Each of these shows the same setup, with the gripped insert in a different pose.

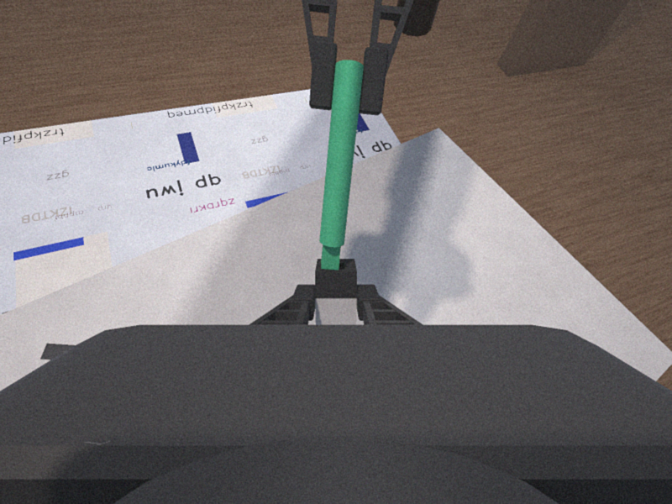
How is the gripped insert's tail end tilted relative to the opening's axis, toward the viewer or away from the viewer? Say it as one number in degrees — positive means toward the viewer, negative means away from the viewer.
0

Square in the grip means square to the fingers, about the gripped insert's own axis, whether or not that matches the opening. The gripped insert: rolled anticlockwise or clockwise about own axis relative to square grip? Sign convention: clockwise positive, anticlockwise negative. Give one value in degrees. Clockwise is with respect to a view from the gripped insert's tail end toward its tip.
-2

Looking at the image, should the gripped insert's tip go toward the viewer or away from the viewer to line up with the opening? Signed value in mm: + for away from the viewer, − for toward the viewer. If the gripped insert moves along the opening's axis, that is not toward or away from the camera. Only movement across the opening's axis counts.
3.4
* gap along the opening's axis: 0.5 mm

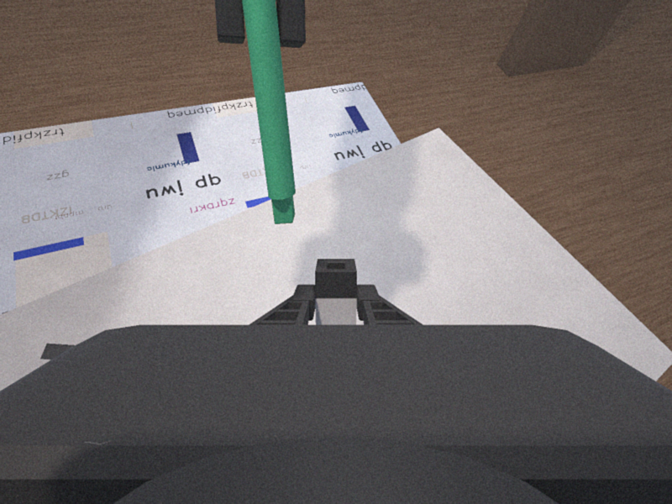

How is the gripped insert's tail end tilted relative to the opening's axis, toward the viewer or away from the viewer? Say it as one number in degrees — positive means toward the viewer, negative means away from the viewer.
7

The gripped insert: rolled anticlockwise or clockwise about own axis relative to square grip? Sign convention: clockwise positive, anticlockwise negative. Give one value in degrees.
15

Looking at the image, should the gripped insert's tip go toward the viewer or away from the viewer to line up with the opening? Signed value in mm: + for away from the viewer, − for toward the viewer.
8.9
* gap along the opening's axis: 22.3 mm

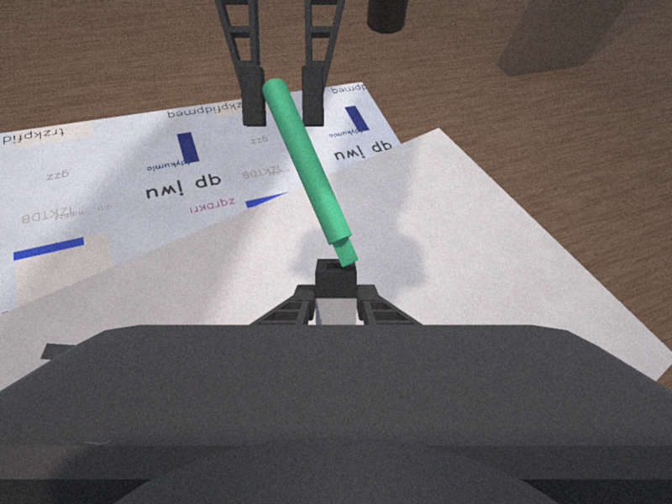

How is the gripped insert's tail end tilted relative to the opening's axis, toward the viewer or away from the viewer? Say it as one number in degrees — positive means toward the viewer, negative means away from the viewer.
-14

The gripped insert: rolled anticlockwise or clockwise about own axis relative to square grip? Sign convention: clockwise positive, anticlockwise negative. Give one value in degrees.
3

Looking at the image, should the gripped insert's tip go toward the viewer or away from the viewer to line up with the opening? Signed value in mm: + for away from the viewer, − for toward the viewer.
8.0
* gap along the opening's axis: 3.1 mm

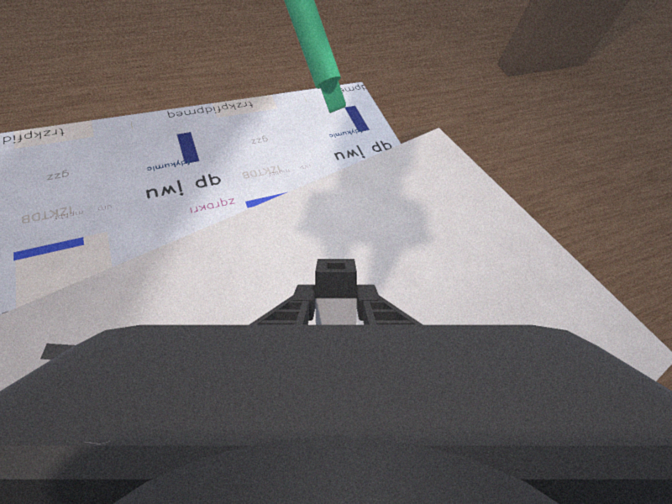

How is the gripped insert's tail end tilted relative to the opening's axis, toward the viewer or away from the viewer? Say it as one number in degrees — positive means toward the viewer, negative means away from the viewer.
2

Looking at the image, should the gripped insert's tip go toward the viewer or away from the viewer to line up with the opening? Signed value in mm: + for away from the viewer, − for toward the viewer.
-1.8
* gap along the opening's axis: 67.0 mm

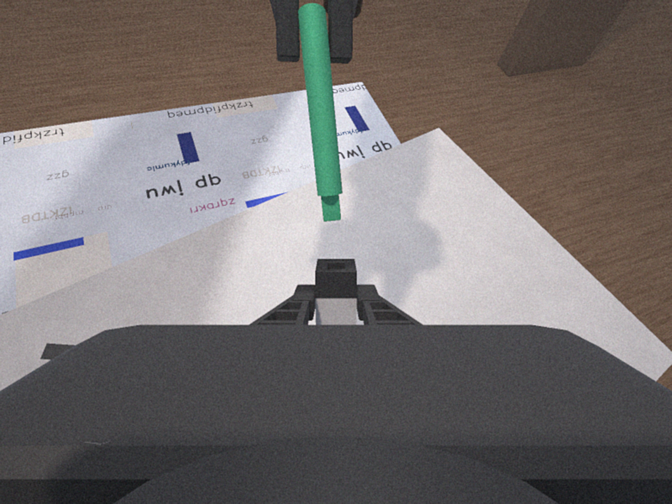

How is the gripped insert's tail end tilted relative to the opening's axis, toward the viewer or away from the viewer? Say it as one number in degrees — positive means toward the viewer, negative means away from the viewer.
-2

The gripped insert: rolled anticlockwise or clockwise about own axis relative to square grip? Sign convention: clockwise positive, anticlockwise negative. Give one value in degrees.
9

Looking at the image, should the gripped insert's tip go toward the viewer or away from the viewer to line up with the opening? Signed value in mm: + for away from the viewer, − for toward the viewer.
0.7
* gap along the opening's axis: 21.0 mm

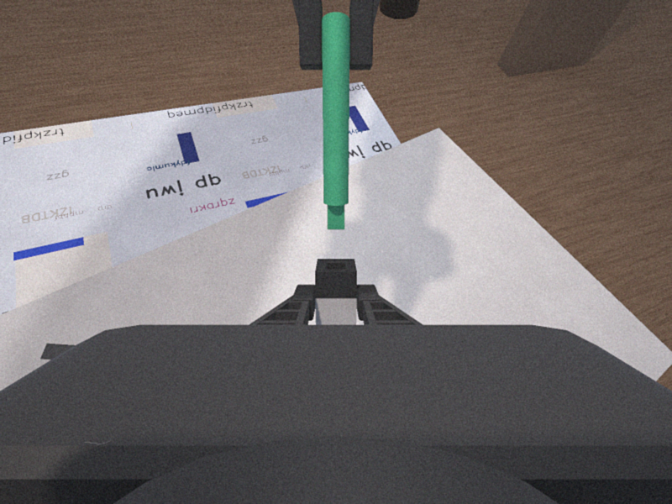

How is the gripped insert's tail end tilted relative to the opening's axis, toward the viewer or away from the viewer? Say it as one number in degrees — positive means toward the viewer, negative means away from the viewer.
0

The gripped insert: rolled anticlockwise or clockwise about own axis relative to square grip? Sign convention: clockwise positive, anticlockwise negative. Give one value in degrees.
0

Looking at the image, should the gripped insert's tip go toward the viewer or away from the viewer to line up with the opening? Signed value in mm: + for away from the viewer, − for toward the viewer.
0.0
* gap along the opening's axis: 17.2 mm

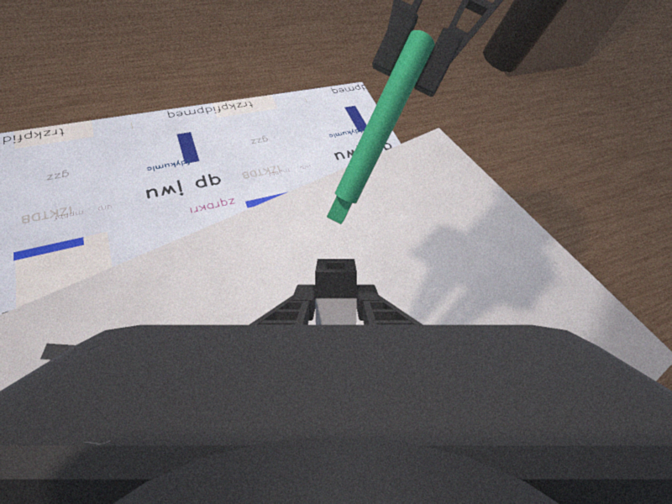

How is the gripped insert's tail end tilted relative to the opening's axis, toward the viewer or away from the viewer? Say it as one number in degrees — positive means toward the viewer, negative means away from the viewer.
2

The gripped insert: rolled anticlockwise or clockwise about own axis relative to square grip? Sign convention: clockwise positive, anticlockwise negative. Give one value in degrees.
0

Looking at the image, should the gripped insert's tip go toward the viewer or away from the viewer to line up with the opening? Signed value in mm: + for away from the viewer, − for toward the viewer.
-7.3
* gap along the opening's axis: 19.7 mm

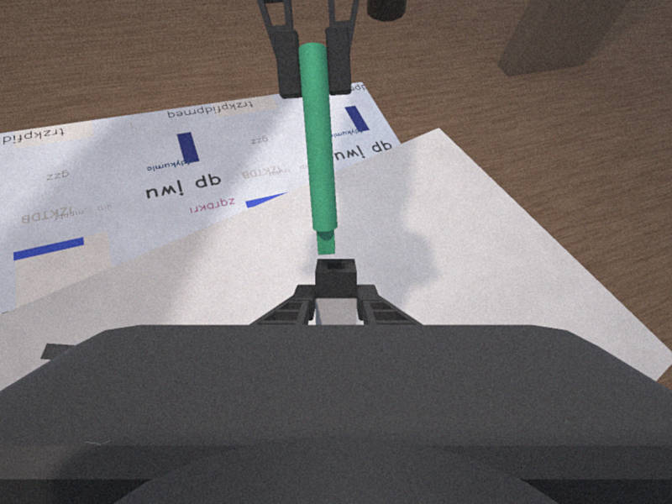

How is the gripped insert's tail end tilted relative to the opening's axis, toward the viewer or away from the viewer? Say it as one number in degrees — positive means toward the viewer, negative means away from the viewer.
0

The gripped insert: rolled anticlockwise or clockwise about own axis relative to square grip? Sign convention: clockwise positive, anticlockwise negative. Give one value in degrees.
0

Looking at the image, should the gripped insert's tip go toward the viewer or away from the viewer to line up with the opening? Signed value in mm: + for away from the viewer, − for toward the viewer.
1.5
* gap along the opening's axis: 6.6 mm
